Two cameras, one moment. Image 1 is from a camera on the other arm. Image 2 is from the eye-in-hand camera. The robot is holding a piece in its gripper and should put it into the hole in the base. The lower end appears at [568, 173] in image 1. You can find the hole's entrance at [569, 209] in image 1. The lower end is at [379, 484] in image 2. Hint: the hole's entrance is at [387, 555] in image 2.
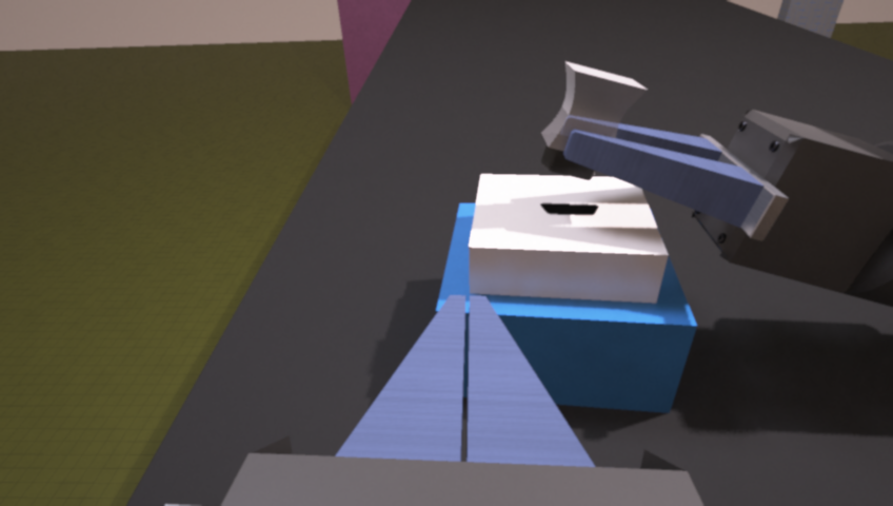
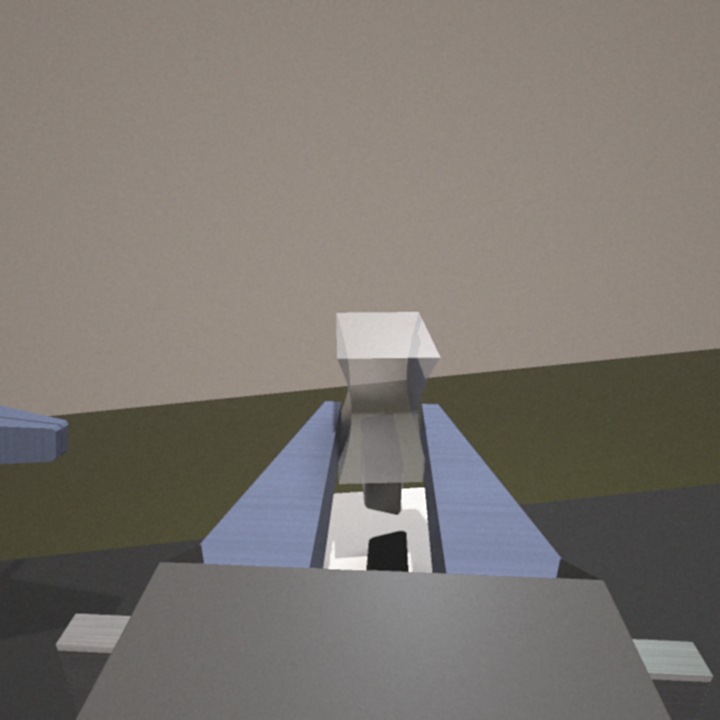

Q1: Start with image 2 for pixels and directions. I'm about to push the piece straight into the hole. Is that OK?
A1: No. Swing the piece's upper end 6 deg to the left and 15 deg away from the viewer, pivoting on its lower end. Turn it 5 deg clockwise, as seen from its upper end. Shift the piece 2.8 mm toward the viewer. Then guide it straight in.
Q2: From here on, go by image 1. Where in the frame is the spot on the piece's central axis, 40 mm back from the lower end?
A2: [599, 90]
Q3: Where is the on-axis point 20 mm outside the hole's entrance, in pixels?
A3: [573, 172]
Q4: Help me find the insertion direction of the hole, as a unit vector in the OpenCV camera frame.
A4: [0.04, 0.83, 0.56]
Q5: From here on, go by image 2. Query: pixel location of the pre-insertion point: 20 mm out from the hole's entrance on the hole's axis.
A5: [381, 489]
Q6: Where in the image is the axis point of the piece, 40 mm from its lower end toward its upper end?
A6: [382, 356]
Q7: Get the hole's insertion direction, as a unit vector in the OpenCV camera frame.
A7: [0.10, 0.99, 0.14]
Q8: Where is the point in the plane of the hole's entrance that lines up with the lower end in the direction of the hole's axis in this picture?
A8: [385, 550]
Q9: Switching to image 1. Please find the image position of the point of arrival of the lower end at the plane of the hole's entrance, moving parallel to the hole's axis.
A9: [564, 209]
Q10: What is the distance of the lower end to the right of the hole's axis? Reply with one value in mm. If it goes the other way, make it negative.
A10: -2.7
